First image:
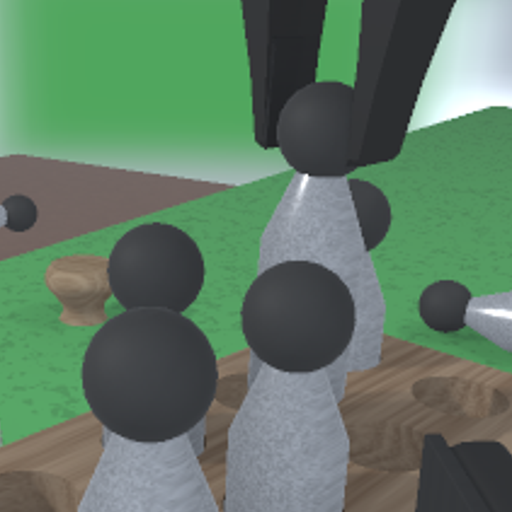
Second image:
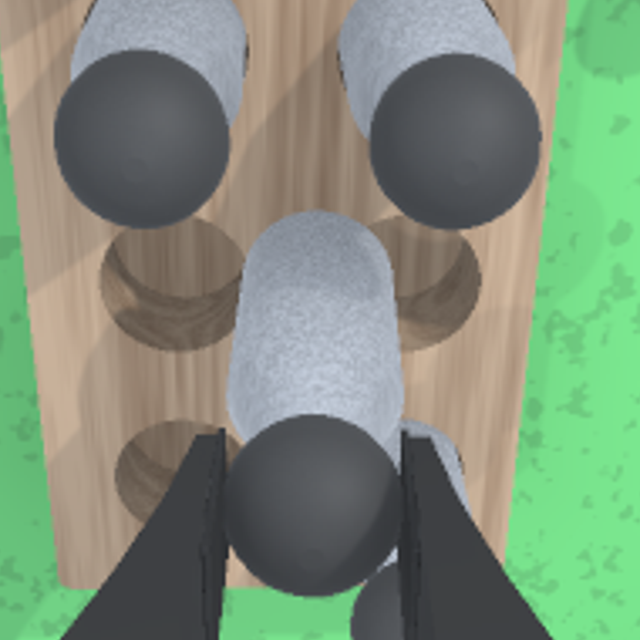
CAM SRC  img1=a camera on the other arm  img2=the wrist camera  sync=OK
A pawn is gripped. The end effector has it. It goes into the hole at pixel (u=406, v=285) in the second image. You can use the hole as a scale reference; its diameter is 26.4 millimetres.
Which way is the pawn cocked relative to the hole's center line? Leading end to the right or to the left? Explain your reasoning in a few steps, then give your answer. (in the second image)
Leading end at (317, 280)
50 mm back along its center line: (314, 433)
If it were straight, that would be at (330, 433)
The difference has a component of 16.0 px to the left
At about 7.41 px/mm, that's 16.0 / 7.41 = 2.2 mm
Its tail end leans asin(2.2 / 50) = 3° that way, so its leading end points to the right
Final answer: Right
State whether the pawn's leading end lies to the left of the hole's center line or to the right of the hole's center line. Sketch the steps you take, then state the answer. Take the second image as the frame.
Leading end at (317, 280), hole at (406, 285)
Gap along the axis ≈ 8.1 mm
Pushed straight in, it lands at (315, 260)
Its miss has a component of 85.6 px to the left
Scale that way ≈ 5.73 px/mm
Offset = 85.6 / 5.73 = 14.9 mm
Final answer: Left
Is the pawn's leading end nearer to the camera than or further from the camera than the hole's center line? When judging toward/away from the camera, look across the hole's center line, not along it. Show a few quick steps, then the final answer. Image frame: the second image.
The second image: leading end at (317, 280), hole at (406, 285)
The first image: leading end at (295, 389), hole at (257, 392)
Let g be the gap along the axis, d the offset away from the second image's camera, and s the offset to the right in the second image
s ≈ -15.0 mm
In the second image it looks -4.2 mm out along the axis: 0.43 g + 0.9 d + 0.07 s = -4.2
In the first image it looks 1.5 mm out along the axis: 0.9 g + 0.38 d + 0.2 s = 1.5
Solving: g = 8.1 mm, d = -7.4 mm
Final answer: Nearer
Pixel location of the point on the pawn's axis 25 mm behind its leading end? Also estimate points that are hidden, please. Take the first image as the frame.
(305, 300)
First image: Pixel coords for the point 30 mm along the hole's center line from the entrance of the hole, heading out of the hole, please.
(263, 292)
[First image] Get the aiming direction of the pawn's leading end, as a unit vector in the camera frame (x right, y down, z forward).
[-0.05, 0.93, 0.38]
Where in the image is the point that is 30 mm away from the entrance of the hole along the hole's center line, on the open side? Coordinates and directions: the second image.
(424, 365)
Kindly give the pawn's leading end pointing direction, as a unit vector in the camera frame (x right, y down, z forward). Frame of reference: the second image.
[0.00, -0.52, 0.86]
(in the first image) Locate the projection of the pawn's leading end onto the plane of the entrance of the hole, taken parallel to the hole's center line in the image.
(292, 416)
